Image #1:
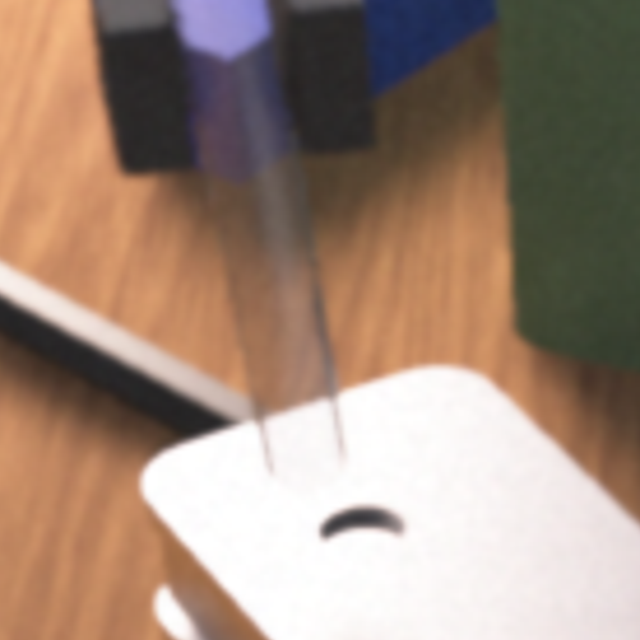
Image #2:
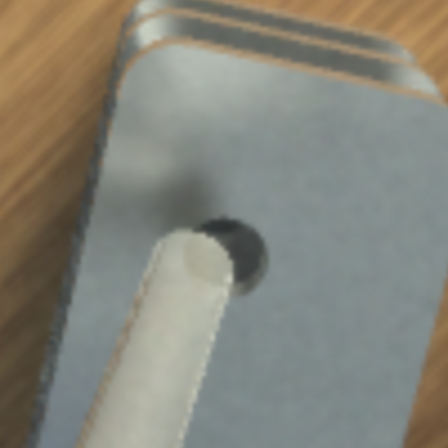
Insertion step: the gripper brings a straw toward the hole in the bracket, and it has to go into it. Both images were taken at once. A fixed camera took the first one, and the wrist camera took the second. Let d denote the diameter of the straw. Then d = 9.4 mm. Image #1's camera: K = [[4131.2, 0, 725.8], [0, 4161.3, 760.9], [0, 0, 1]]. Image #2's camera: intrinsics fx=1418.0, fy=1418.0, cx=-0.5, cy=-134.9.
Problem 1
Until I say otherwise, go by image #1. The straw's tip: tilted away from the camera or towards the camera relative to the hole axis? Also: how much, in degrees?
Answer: away, 20 deg
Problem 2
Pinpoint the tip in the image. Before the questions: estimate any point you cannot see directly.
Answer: [306, 460]
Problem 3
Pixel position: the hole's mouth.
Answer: [361, 529]
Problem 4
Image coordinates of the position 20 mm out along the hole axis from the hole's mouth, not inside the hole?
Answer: [349, 373]
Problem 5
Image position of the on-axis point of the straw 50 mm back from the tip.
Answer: [251, 159]
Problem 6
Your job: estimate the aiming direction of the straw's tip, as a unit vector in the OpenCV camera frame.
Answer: [0.02, 0.52, 0.85]
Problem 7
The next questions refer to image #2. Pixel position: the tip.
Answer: [192, 265]
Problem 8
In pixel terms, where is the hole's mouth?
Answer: [225, 258]
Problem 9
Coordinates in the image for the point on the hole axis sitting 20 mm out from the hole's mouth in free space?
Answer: [238, 332]
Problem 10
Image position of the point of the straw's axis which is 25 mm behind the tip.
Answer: [138, 417]
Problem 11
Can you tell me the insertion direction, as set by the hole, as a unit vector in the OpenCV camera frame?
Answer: [0.09, -0.12, 0.99]
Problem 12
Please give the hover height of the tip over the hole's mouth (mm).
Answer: 9.7 mm
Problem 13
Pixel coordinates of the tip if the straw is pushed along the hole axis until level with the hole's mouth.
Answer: [189, 233]
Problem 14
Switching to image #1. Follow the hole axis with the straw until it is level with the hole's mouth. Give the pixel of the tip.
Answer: [312, 534]
